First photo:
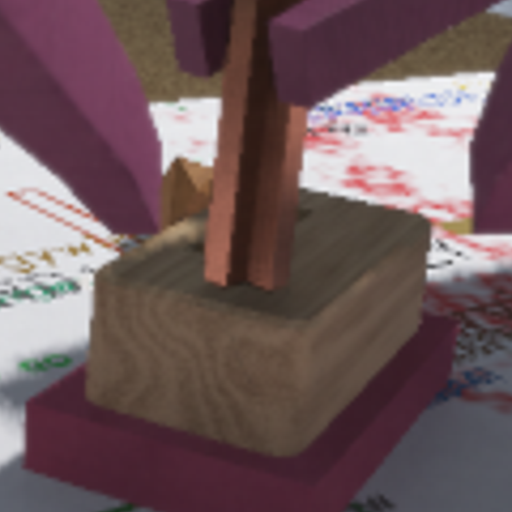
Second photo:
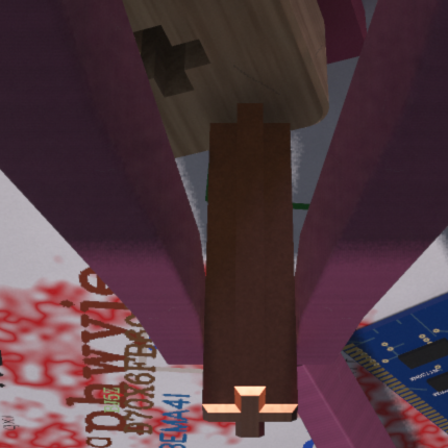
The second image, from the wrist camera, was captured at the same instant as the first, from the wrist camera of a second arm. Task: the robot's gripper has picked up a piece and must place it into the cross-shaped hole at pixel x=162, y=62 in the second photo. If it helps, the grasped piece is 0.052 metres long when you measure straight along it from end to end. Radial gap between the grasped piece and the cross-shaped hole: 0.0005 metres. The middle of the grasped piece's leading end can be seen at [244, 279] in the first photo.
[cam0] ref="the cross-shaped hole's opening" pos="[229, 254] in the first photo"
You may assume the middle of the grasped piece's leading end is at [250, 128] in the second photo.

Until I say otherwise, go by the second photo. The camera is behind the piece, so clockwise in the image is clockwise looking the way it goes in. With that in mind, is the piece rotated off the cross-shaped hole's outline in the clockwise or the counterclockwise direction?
It's rotated off in the clockwise direction.
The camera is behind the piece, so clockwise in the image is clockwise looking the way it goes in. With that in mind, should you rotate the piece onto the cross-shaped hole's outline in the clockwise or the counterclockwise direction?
Rotate it in the counterclockwise direction.
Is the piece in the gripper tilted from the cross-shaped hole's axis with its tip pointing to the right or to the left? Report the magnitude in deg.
0 degrees
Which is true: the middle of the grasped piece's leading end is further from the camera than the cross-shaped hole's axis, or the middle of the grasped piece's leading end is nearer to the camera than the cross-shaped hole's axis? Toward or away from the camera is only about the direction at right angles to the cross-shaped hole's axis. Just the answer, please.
Further
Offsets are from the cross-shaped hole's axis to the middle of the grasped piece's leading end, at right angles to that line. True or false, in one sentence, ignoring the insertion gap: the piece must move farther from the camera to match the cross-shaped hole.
False, it must not move farther from the camera.
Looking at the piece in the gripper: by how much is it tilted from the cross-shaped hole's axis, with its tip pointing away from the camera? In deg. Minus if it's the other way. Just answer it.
0
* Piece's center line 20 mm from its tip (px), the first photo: [260, 141]
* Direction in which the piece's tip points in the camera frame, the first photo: [-0.12, 0.96, 0.26]
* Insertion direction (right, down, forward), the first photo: [-0.12, 0.96, 0.26]
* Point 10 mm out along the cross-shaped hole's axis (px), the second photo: [159, 110]
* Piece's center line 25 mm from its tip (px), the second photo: [250, 253]
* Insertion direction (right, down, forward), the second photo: [0.00, -0.81, 0.58]
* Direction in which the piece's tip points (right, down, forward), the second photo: [0.00, -0.81, 0.58]
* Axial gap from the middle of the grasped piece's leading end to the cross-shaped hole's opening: 2 mm
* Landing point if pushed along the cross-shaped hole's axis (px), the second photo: [250, 117]
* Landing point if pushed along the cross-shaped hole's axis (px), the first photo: [243, 294]
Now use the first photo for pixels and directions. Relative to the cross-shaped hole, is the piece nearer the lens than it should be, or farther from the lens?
Nearer
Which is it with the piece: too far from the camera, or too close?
Too close to the camera, 17 mm.
